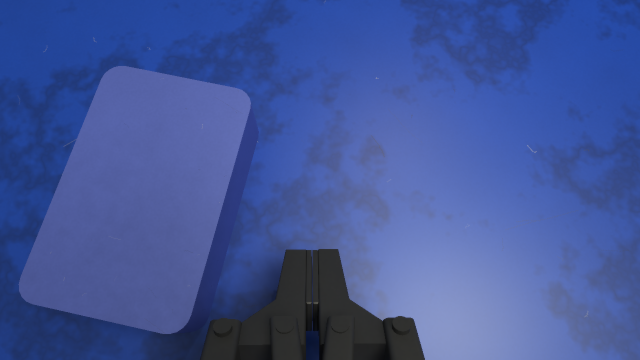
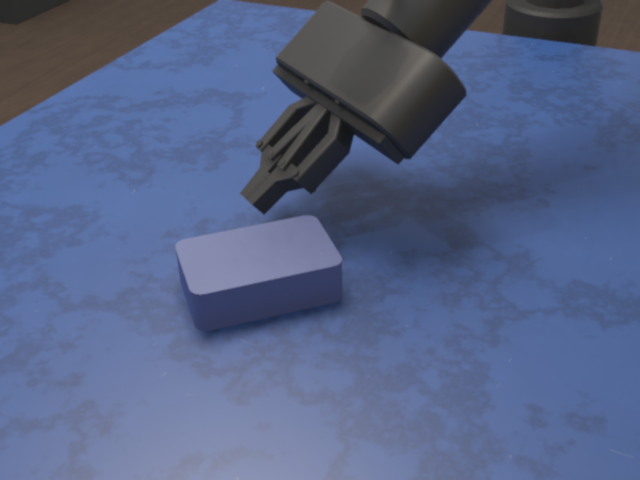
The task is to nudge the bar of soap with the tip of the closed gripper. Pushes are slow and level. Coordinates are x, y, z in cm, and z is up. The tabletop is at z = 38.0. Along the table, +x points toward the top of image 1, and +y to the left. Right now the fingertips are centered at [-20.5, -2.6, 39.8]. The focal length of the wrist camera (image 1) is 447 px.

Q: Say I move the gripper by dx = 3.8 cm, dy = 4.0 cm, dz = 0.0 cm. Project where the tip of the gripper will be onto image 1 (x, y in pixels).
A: [192, 147]

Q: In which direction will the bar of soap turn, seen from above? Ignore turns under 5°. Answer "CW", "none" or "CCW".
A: CCW
